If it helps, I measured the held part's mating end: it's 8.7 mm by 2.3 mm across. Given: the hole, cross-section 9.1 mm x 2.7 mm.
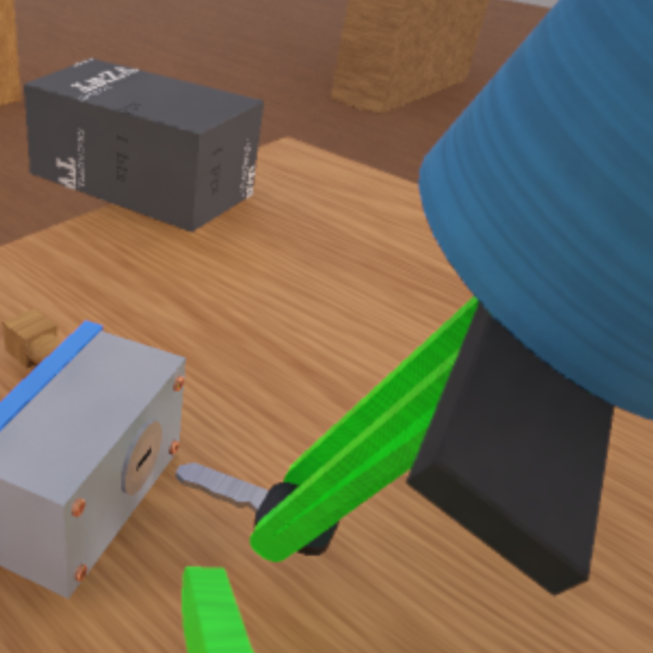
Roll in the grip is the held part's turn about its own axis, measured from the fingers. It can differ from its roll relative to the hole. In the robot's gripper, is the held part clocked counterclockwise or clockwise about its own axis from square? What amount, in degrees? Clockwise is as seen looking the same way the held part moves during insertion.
Hard to tell from this view: probably between 20 degrees clockwise and 12 degrees counterclockwise. A closer look or another angle would help.

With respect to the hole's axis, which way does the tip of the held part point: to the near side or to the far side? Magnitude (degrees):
0 degrees

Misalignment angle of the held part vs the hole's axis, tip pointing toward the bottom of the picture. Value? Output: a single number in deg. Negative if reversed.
0

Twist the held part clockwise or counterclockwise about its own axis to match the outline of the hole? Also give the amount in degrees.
Hard to tell from this view: somewhere between 16 degrees clockwise and 16 degrees counterclockwise. A closer look or another angle would help.

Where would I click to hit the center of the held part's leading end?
(177, 471)

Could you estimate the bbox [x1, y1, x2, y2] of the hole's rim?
[136, 445, 151, 471]

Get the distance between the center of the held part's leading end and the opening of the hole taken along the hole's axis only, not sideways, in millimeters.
10 mm

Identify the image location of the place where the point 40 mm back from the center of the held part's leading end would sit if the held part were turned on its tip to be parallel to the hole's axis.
(318, 525)

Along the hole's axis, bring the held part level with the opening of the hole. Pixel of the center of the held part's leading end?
(144, 458)
